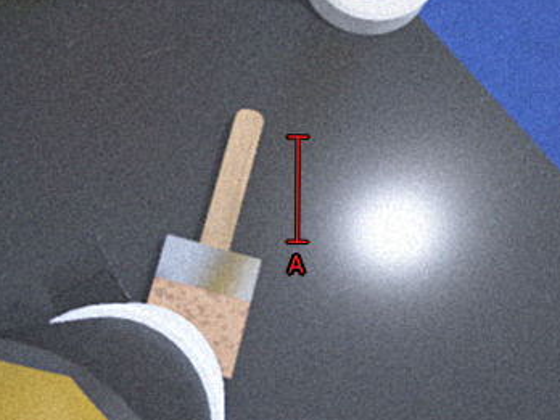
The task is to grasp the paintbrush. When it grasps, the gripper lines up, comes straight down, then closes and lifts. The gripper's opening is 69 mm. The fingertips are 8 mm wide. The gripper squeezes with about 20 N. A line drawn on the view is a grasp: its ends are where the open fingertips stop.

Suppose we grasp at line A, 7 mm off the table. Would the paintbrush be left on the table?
Yes.
